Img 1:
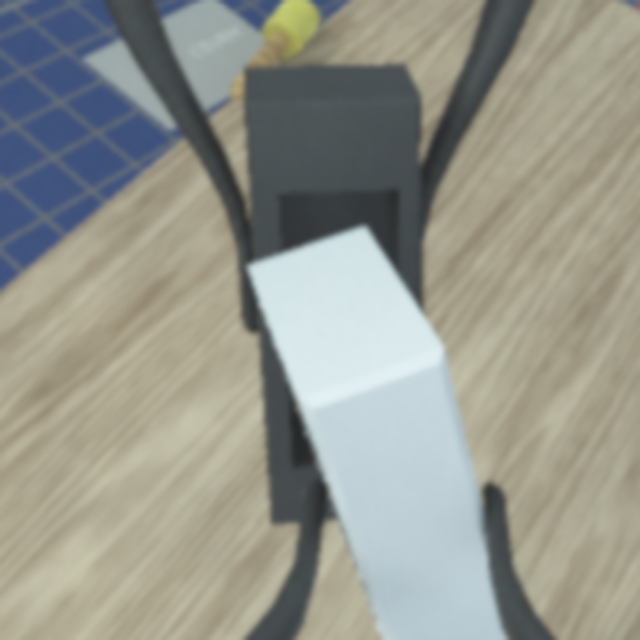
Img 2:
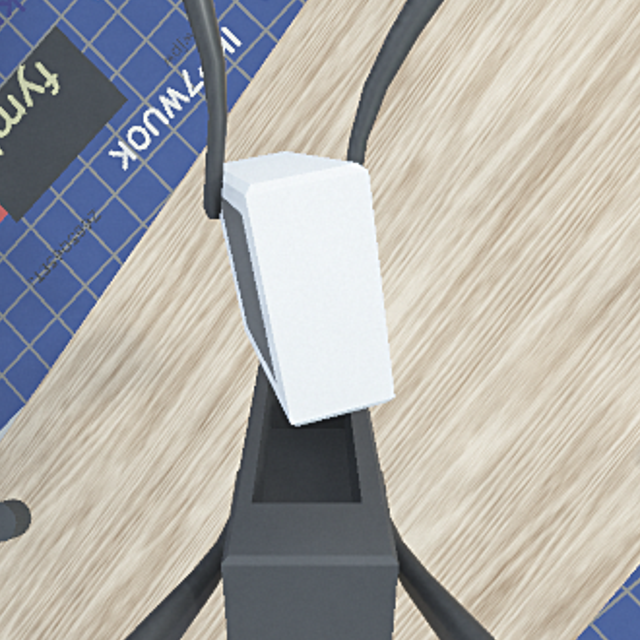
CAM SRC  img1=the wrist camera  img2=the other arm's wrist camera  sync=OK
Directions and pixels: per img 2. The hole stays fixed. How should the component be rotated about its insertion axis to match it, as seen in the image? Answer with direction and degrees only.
clockwise 14 degrees

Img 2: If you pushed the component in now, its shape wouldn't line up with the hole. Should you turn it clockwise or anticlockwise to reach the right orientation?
Turn it clockwise.

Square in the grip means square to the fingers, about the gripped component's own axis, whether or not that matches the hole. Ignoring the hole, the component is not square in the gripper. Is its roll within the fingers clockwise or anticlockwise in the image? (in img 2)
Anticlockwise

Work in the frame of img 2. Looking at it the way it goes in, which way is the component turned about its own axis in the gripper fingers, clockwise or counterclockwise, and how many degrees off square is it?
14° counterclockwise

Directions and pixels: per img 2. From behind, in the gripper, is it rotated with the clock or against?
against

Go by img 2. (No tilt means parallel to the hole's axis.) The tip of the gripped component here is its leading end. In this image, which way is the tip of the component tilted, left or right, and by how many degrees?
Right, 9 degrees

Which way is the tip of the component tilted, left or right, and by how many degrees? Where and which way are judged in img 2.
Right, 9 degrees

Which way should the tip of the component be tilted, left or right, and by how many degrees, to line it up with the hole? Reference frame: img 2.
Left, 9 degrees
